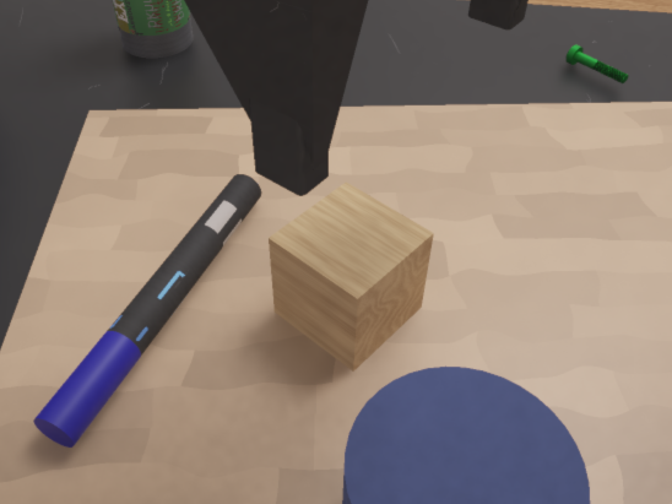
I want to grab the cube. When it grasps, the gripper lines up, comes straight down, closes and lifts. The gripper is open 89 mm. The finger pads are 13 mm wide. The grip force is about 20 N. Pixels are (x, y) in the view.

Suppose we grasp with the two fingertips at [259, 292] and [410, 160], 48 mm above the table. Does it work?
No
